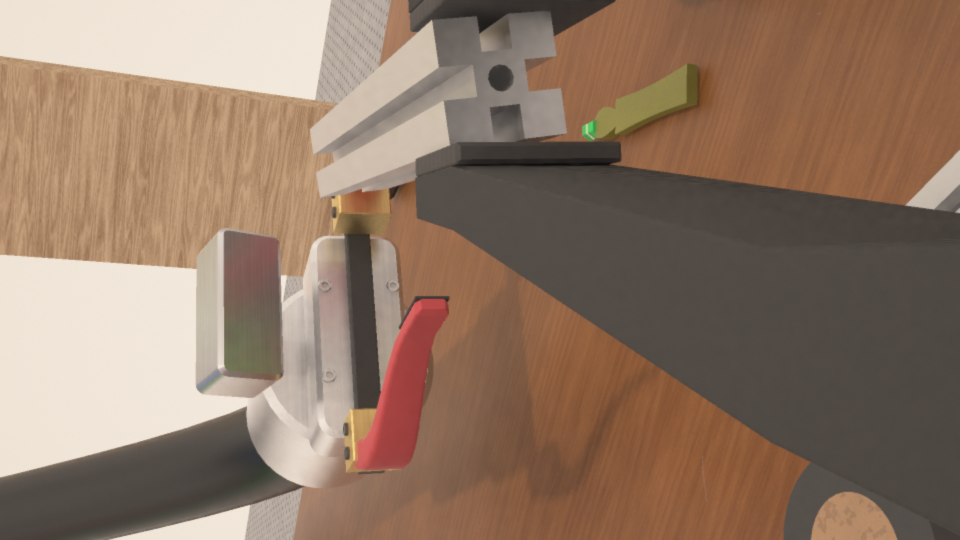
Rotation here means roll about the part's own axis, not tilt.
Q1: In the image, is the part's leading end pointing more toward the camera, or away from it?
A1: Away
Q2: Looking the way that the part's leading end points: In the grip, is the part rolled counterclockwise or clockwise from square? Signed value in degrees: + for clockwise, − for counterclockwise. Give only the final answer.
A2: -6
